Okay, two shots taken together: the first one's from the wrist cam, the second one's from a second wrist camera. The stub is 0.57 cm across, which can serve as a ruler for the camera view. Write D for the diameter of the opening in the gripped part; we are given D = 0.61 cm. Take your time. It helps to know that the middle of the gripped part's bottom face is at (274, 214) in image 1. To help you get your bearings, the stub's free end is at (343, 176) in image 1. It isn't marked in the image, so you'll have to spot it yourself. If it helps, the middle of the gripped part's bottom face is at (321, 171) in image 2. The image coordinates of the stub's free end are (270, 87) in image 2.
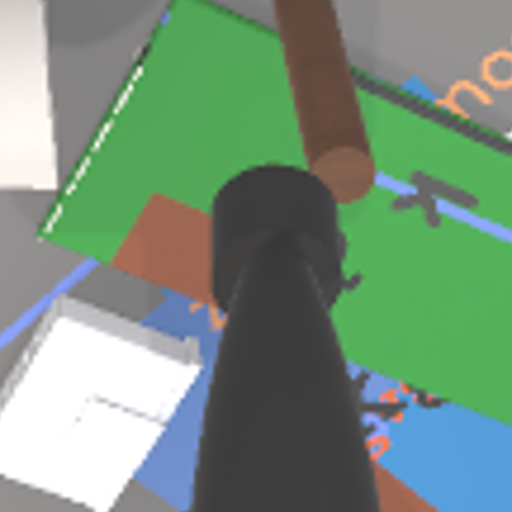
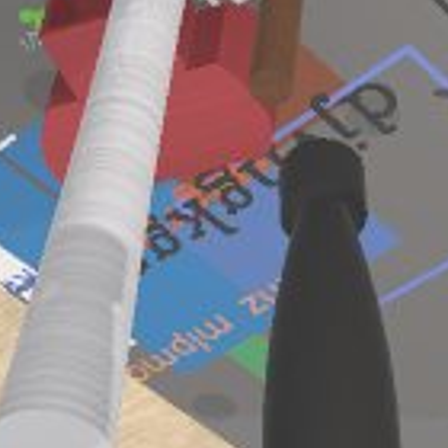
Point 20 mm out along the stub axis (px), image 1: (375, 313)
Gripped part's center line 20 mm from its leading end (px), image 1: (280, 380)
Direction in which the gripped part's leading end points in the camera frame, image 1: [-0.02, -0.72, 0.70]
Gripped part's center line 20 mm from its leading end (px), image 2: (325, 281)
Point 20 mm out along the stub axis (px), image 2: (256, 198)
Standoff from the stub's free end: 10.7 mm
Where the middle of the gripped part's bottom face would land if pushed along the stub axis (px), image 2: (326, 113)
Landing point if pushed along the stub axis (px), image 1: (260, 143)
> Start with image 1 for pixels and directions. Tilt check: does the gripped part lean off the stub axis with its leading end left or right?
Right
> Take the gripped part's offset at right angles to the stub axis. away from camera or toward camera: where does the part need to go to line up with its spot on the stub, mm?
away from camera, 5.0 mm
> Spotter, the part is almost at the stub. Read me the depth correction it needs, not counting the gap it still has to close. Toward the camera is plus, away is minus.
-5.0 mm
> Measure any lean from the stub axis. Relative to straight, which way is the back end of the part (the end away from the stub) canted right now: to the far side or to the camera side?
Far side
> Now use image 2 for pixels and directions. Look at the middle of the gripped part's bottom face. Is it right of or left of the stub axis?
Right
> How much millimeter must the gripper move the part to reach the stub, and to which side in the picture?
7.4 mm to the left
